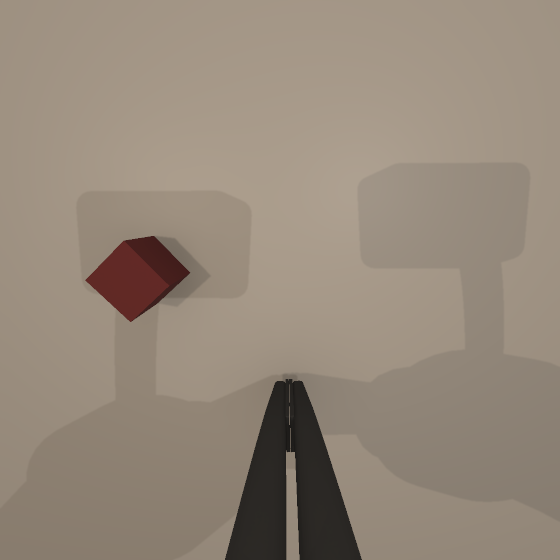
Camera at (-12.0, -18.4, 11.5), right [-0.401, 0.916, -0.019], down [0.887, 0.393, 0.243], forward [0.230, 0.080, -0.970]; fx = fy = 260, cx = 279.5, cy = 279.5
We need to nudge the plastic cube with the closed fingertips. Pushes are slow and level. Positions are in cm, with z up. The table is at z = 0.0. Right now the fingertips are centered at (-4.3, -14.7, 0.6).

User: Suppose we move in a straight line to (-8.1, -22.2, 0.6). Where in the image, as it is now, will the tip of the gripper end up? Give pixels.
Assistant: (168, 263)

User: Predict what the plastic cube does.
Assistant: It slides, and turns counterclockwise by about 50° (seen from above).
